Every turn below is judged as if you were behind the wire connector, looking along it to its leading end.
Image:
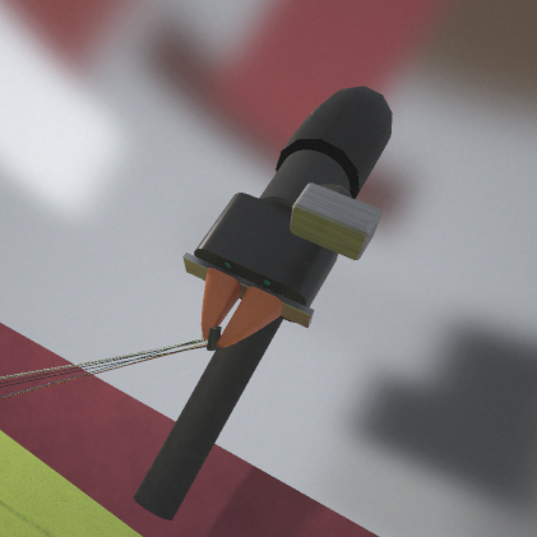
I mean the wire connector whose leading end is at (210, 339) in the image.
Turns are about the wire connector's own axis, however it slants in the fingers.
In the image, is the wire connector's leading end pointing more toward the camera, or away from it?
Toward

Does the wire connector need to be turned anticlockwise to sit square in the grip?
Yes
